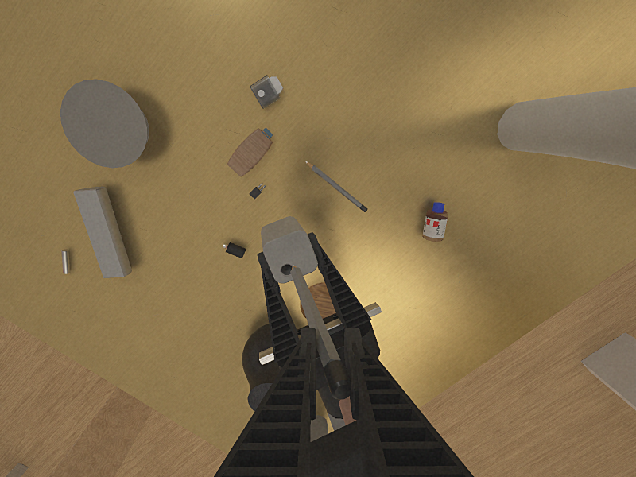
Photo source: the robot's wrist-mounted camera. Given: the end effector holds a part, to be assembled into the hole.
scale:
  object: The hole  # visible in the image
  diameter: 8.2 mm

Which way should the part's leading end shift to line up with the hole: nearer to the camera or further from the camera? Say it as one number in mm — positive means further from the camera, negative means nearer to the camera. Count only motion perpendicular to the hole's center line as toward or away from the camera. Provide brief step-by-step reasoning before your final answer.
Leading end at [293, 265], hole at [287, 270]
Gap along the axis ≈ 8.4 mm
Pushed straight in, it lands at [291, 261]
Its miss has a component of 6.4 px nearer to the camera
Scale that way ≈ 1.33 px/mm
Offset = 6.4 / 1.33 = 4.8 mm
=> 4.8
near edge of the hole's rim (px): [285, 265]
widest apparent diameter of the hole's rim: 12 px
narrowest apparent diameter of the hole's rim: 11 px
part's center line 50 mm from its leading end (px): [306, 299]
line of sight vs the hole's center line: 22°
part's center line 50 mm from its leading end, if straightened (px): [306, 298]
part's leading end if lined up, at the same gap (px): [288, 274]
